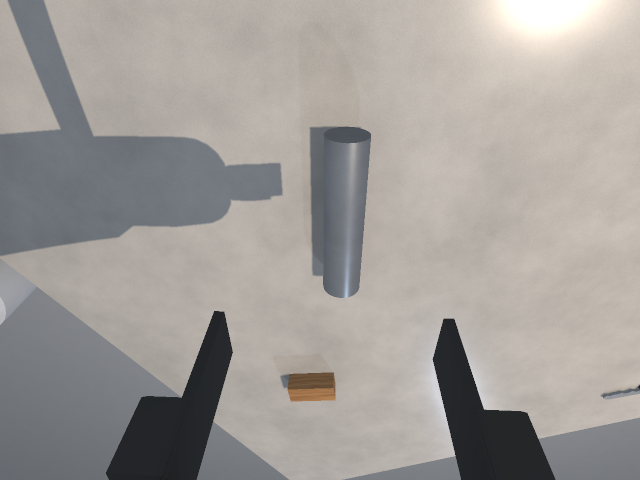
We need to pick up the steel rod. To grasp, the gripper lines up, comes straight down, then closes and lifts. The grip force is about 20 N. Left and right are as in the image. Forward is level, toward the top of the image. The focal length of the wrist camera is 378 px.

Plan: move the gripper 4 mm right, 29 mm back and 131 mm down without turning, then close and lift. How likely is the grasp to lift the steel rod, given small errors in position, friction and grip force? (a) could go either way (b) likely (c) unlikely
b
